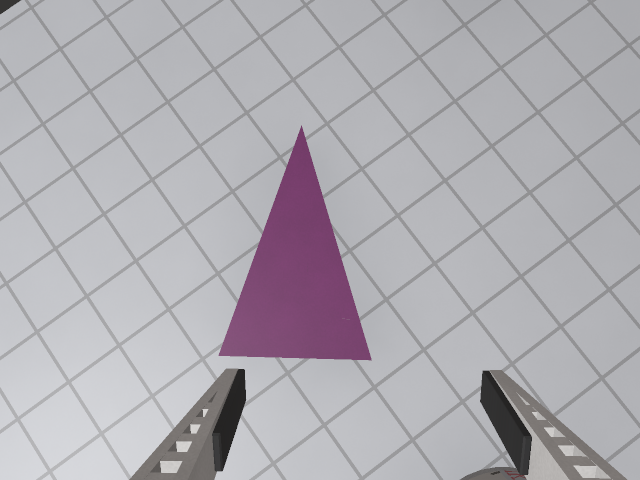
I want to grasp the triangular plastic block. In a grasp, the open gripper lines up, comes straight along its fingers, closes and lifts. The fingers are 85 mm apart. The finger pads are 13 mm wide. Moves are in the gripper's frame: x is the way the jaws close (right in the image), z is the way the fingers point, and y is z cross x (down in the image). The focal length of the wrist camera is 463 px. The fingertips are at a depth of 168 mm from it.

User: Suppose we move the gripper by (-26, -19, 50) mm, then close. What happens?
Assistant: The fingers miss it, and close on air.

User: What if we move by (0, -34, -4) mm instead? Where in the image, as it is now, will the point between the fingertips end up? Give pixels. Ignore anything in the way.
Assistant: (364, 299)

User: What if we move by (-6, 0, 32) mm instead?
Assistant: (344, 345)

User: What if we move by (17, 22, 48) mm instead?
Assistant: (392, 372)

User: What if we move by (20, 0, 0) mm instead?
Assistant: (417, 385)

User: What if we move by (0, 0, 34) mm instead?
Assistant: (357, 343)

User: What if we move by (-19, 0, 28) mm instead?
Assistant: (312, 348)
